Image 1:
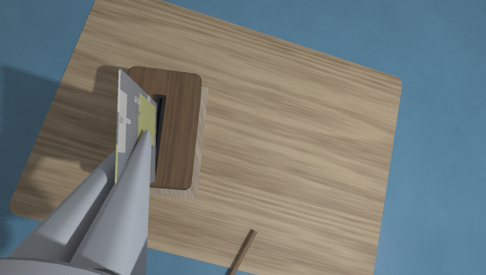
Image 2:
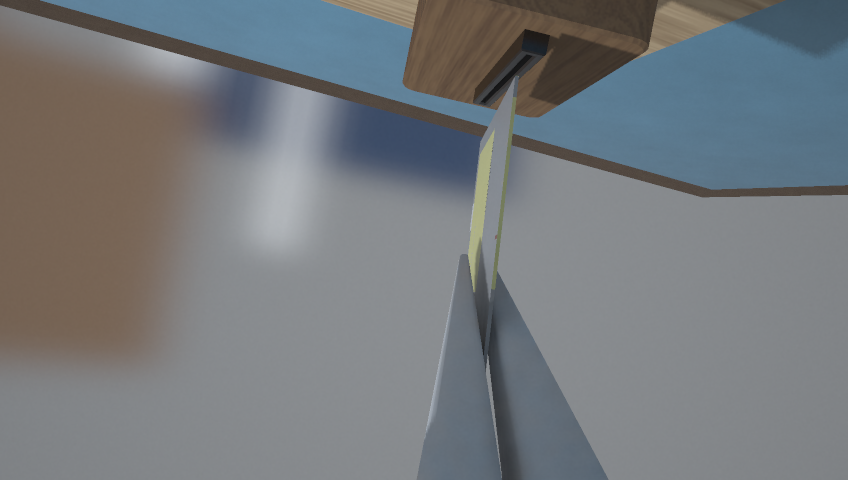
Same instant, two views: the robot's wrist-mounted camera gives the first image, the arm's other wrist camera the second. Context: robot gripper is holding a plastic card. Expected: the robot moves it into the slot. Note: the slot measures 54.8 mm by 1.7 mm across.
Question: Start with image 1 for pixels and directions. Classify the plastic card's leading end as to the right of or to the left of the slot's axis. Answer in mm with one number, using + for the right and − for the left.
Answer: 1

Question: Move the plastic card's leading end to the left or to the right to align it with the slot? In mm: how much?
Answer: 1 mm left

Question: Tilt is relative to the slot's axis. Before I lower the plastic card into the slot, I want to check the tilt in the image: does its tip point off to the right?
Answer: Yes

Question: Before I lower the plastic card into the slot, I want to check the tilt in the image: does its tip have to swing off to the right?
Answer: No

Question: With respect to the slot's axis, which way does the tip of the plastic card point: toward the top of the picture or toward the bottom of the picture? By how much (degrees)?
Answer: 7 deg up

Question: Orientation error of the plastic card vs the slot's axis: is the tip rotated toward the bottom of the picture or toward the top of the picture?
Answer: up

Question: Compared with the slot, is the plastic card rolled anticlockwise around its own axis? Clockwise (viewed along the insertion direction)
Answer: yes

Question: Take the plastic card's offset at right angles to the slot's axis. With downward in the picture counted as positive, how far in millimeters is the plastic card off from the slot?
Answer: +9 mm

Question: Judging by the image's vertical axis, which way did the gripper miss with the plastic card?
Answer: Down
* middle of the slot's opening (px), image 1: (156, 133)
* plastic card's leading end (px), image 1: (155, 142)
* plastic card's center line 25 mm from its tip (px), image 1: (147, 140)
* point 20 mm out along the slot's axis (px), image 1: (152, 127)
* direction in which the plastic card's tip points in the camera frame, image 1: [-0.09, 0.07, 0.99]
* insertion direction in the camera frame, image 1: [-0.15, 0.19, 0.97]
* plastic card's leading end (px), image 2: (496, 113)
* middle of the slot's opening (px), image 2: (502, 83)
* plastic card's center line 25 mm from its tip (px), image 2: (486, 198)
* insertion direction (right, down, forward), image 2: [0.19, -0.98, 0.00]
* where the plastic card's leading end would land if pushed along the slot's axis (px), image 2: (504, 74)
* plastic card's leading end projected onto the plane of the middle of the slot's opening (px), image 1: (157, 145)
